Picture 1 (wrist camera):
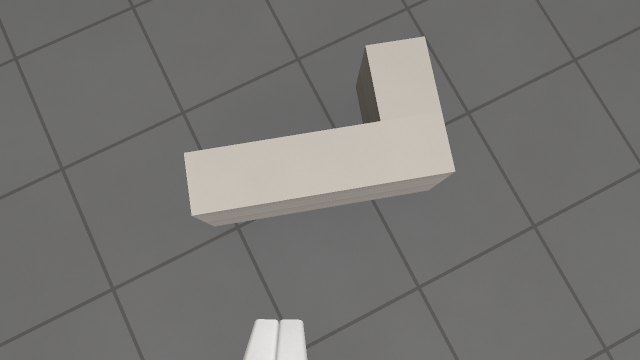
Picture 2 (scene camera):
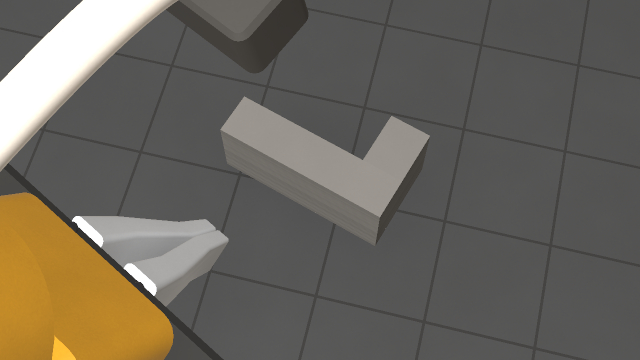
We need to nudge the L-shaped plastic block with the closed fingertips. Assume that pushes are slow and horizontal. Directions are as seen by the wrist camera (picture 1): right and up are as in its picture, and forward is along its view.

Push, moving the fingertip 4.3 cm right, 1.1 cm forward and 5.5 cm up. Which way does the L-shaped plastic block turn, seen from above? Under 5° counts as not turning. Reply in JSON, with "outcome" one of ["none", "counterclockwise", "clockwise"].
{"outcome": "counterclockwise"}

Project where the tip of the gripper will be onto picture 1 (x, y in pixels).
(405, 170)
